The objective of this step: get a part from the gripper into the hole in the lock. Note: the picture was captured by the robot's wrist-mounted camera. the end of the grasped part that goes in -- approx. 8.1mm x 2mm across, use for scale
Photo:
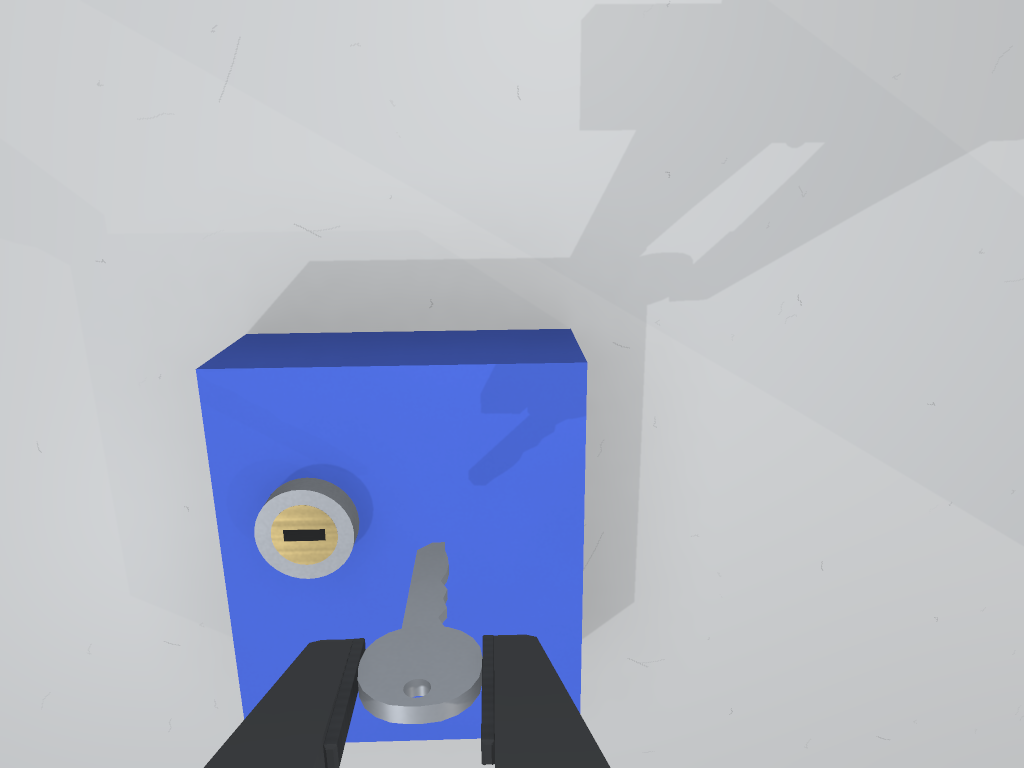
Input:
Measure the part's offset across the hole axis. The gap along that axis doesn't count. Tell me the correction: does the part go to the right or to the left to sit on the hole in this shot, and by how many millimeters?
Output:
To the left, 27 millimeters

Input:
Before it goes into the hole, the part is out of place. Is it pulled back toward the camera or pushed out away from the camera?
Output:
Pulled back

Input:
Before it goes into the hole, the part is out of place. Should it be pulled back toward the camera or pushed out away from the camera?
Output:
Pushed out
